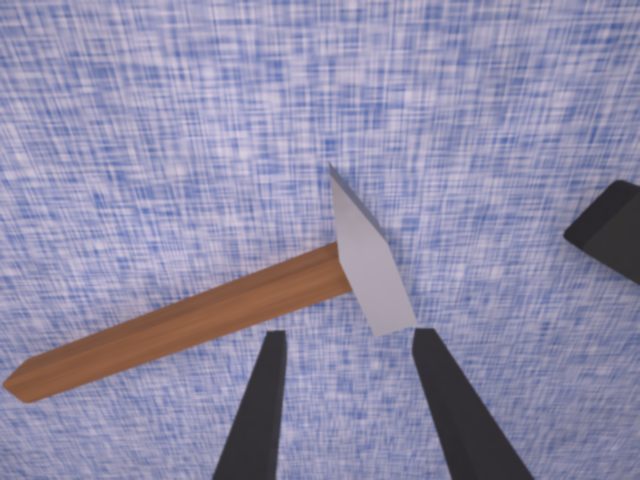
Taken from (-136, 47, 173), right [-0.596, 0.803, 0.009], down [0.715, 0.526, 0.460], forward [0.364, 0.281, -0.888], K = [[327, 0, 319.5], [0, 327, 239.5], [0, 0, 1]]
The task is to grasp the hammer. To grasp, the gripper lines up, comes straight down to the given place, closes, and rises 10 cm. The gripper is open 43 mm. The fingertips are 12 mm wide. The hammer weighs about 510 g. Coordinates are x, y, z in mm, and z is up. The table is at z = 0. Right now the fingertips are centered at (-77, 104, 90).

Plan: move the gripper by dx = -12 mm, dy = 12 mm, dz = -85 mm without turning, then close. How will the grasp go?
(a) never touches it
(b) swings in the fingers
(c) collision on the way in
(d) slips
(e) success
e

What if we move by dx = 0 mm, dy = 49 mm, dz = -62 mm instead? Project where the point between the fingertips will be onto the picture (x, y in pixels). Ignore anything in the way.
(409, 297)

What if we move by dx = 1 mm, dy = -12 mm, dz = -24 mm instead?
(321, 284)

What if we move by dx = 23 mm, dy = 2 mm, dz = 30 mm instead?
(313, 470)

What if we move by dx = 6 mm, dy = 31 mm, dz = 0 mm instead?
(404, 387)
